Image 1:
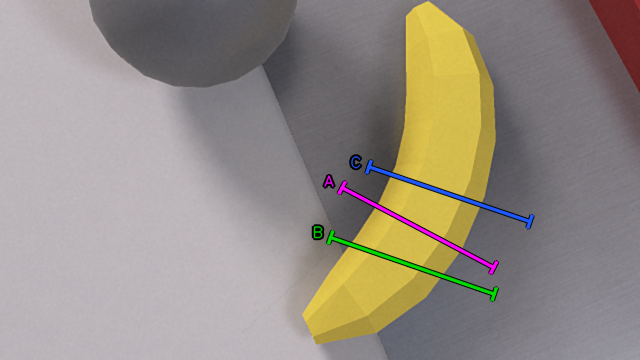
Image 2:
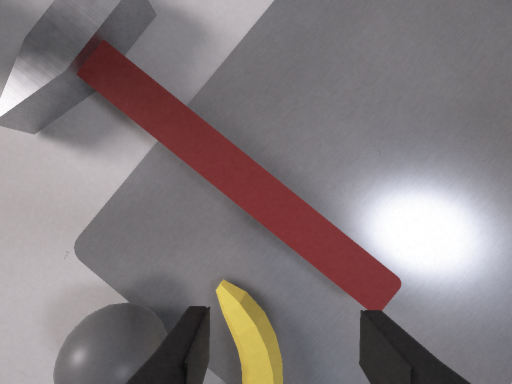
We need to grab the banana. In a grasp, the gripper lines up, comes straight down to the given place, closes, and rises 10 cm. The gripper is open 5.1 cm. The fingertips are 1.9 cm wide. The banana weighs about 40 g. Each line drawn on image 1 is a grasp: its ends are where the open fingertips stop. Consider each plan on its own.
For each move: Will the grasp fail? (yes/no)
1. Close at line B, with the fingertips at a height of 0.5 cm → no
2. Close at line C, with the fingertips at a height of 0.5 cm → no
